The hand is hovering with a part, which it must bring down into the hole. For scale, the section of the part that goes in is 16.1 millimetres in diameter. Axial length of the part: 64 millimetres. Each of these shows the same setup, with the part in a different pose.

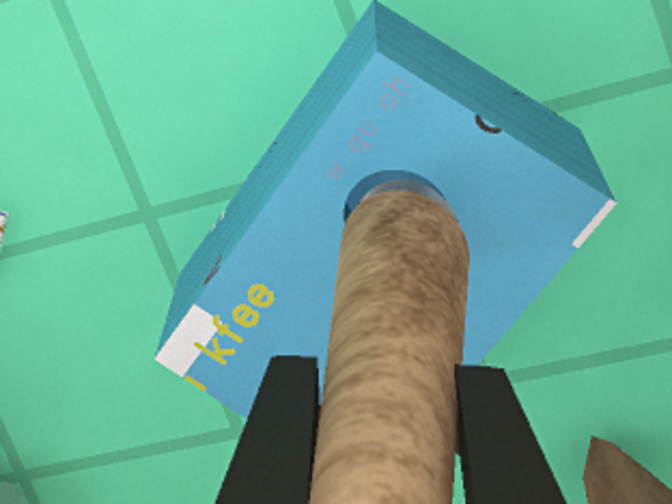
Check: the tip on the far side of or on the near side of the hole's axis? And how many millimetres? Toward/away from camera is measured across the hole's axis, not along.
1 mm to the far side
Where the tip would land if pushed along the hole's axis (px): (405, 223)

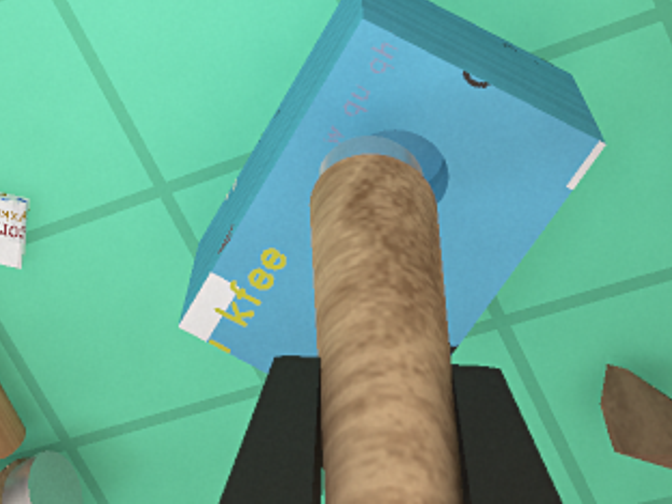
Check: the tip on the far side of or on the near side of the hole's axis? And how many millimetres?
4 mm to the near side
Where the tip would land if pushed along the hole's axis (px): (369, 155)

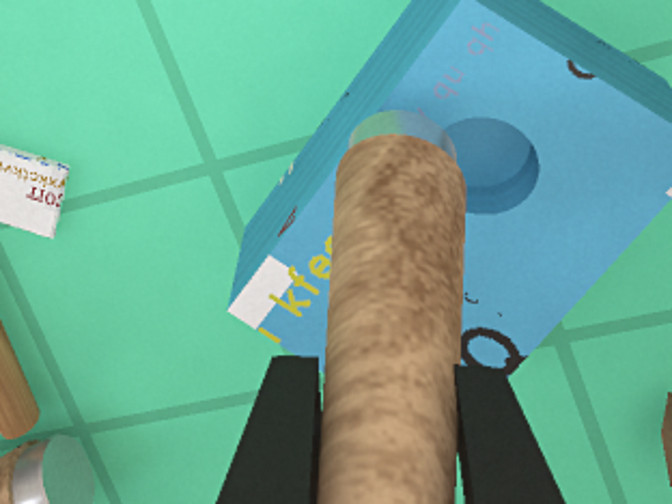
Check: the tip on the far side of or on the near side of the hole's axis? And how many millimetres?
4 mm to the near side
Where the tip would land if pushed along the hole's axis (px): (401, 146)

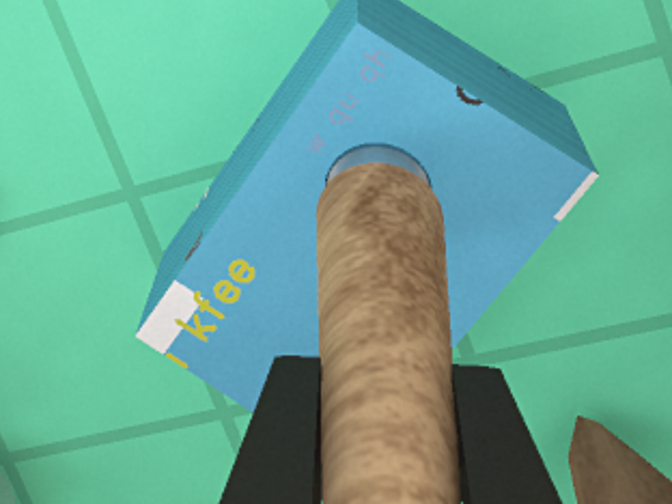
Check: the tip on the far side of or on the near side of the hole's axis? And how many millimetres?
0 mm
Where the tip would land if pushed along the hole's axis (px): (378, 191)

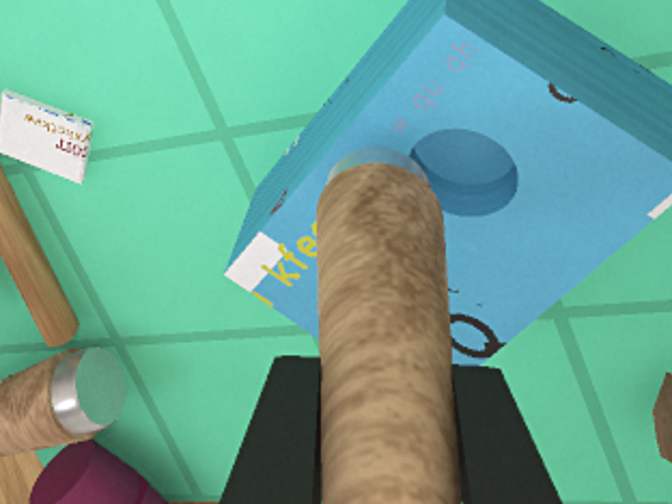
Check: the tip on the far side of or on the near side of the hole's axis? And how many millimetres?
4 mm to the far side
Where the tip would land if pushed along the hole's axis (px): (381, 176)

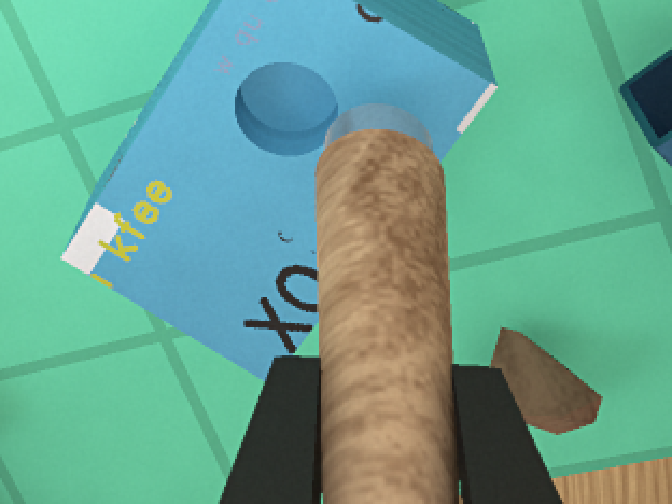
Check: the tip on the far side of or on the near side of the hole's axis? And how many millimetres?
2 mm to the far side
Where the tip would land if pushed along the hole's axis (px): (377, 130)

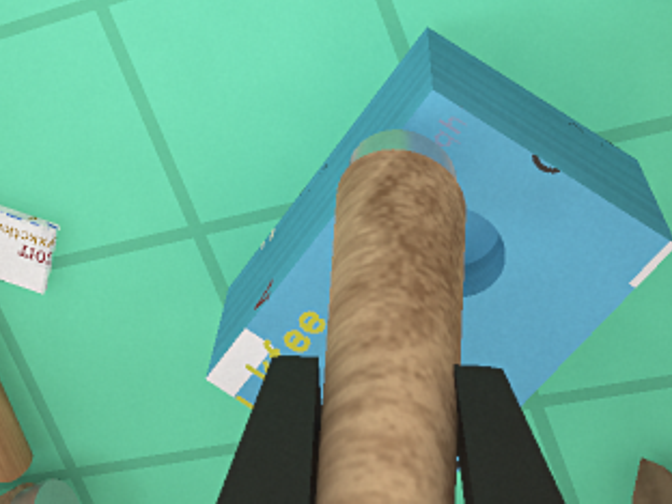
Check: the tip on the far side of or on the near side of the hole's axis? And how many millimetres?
14 mm to the near side
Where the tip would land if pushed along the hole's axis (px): (401, 171)
